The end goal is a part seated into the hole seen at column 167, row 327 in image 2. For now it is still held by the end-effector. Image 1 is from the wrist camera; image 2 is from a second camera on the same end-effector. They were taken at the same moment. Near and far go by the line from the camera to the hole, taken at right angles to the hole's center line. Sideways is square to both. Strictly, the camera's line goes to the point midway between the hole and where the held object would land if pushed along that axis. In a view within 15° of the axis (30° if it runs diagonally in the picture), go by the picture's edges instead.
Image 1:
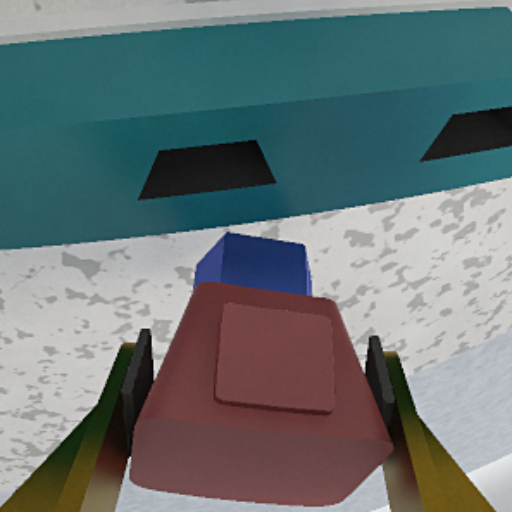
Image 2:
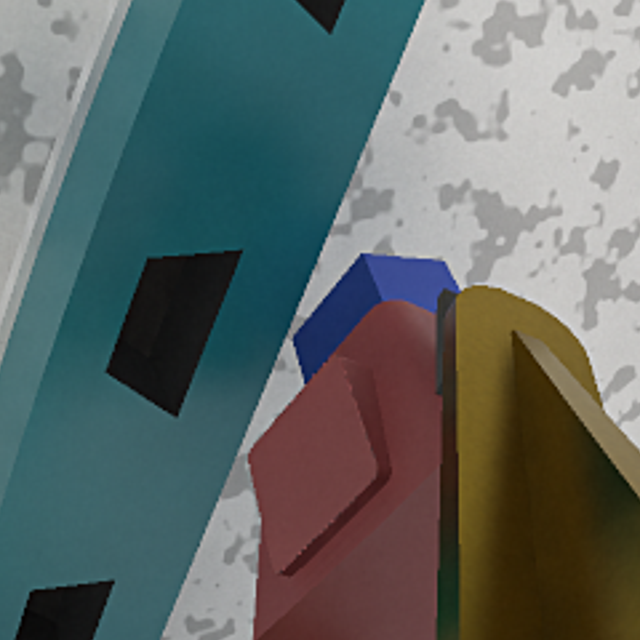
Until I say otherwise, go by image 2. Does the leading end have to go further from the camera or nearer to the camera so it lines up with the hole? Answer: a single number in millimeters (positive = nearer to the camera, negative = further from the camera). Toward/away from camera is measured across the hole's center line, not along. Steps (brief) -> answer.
Image 2: leading end at (357, 308), hole at (167, 327)
Image 1: leading end at (260, 254), hole at (208, 169)
Let g be the gap along the axis, d the offset away from image 2's camera, and s the offset to the right in image 2
s ≈ 21.1 mm
In image 2 it looks 8.8 mm out along the axis: 0.5 g + 0.85 d - 0.15 s = 8.8
In image 1 it looks 18.7 mm out along the axis: 0.72 g + 0.49 d + 0.5 s = 18.7
Solving: g = 2.9 mm, d = 12.4 mm
Answer: 12.4
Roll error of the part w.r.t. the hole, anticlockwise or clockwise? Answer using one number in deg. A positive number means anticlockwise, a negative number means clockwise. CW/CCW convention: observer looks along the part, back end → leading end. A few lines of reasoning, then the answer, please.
Across its leading end, its midline runs from (309, 364) to (408, 247)
Matched to the hole, that would run from (320, 367) to (397, 243)
So it's rolled about 9° clockwise
Answer: -9
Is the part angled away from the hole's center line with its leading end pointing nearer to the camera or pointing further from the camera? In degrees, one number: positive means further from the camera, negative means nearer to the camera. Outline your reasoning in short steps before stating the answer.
If it were straight, the part would be seen about 35° from end-on
It's seen about 42° from end-on
Its back end leans 42 - 35 = 7° further from the camera, so its leading end points nearer to the camera
Answer: -7
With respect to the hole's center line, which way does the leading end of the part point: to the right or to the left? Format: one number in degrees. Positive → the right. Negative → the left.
14
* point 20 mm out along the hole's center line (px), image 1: (231, 262)
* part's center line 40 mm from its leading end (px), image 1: (252, 441)
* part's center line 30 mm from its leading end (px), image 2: (424, 477)
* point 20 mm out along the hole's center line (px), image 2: (211, 409)
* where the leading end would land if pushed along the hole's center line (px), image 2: (348, 298)
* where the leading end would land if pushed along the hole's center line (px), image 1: (256, 242)
